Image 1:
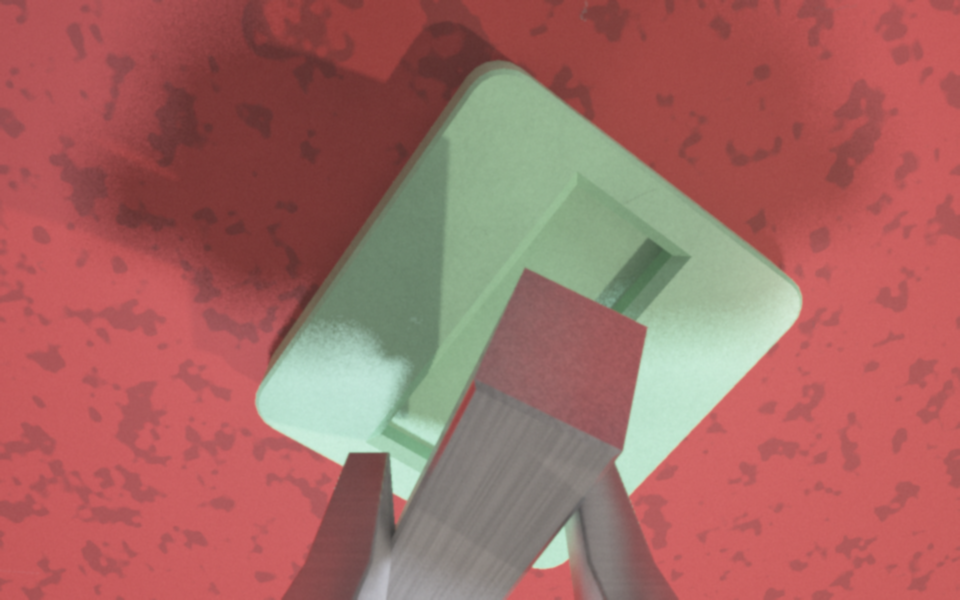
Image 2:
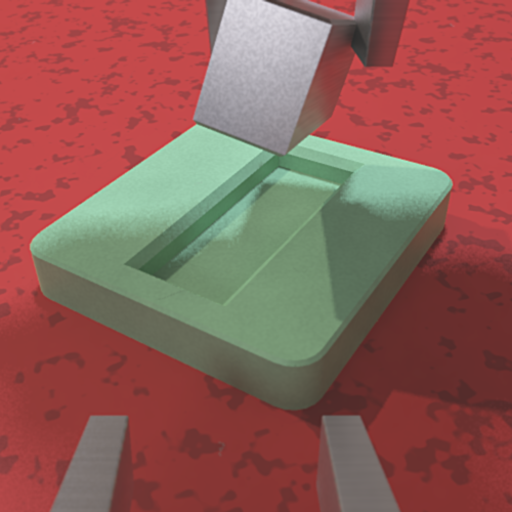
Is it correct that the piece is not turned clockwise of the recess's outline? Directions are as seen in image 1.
Yes
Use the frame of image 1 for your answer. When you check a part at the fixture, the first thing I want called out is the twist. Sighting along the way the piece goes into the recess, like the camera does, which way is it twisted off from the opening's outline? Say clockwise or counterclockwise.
counterclockwise
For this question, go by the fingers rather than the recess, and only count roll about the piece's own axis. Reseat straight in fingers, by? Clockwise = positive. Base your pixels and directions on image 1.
-20°
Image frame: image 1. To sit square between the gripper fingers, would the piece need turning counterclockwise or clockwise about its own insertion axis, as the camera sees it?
Counterclockwise
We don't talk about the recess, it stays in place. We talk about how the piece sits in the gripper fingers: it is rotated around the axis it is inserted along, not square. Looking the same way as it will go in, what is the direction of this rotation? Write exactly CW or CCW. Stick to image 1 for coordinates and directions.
CW
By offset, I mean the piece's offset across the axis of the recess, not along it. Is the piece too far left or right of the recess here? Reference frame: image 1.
left
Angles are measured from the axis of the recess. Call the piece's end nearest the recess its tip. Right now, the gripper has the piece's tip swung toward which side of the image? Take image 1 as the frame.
Right
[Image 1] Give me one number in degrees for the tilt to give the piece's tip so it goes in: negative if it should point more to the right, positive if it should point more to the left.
+22°
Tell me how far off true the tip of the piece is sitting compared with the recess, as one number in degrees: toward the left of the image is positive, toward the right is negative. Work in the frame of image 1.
-22°
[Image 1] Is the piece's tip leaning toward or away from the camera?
It's leaning toward the camera.
